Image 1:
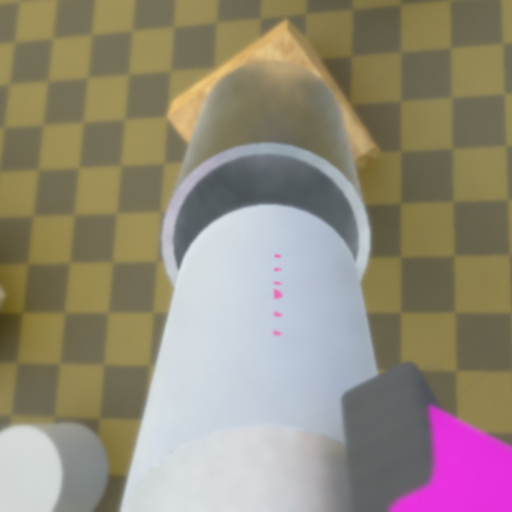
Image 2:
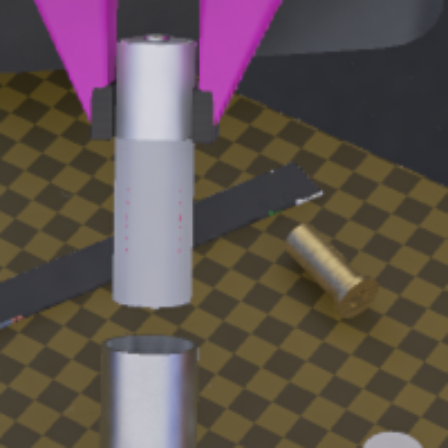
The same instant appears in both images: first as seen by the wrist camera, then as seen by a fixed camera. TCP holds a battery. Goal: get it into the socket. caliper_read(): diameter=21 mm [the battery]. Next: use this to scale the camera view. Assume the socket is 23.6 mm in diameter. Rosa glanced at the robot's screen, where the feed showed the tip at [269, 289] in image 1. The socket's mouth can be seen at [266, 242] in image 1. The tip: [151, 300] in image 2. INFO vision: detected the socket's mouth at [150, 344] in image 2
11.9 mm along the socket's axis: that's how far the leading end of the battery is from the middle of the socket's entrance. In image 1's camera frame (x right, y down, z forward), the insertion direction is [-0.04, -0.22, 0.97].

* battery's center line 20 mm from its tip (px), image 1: [266, 378]
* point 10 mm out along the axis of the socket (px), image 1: [264, 275]
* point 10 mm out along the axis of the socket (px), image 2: [151, 308]
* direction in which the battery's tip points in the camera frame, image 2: [0.00, 0.97, 0.22]
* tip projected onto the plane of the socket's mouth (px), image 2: [150, 343]
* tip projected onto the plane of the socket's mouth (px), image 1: [270, 250]
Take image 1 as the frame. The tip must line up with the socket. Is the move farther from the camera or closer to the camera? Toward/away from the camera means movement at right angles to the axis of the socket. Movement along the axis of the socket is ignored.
closer
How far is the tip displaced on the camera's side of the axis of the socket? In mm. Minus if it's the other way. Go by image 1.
-0.9
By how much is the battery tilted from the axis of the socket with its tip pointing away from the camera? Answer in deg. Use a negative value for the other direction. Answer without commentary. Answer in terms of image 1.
0.1
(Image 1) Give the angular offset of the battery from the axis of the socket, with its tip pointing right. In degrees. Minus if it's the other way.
-0.2
